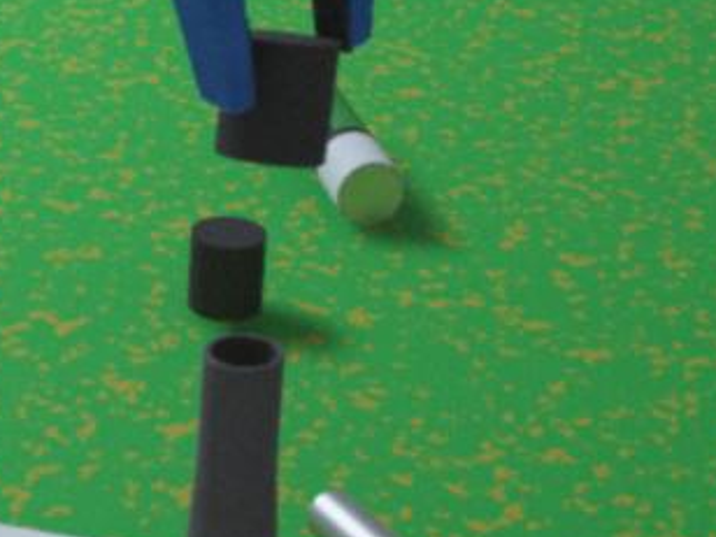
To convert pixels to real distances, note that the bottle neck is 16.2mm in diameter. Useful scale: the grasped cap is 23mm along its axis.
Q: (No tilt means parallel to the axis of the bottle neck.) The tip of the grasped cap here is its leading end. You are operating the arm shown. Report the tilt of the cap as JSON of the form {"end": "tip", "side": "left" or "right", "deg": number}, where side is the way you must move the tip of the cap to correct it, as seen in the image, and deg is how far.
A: {"end": "tip", "side": "right", "deg": 3}
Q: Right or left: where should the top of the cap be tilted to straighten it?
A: left
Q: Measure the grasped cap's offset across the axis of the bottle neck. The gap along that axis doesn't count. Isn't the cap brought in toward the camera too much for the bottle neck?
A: Yes
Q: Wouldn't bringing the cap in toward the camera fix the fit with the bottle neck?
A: No
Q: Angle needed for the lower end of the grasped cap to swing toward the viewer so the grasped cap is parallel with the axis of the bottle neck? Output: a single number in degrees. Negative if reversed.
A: -15
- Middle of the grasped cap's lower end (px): [269, 157]
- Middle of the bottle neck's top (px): [243, 351]
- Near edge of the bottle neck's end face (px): [242, 371]
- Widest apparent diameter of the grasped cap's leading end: 113 px
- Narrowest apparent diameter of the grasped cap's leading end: 17 px
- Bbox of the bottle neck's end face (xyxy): [203, 332, 284, 371]
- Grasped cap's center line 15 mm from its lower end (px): [279, 78]
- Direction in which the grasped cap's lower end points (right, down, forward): [-0.11, 0.97, 0.21]
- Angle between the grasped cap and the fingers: 26°
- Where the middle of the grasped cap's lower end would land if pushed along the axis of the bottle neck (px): [256, 358]
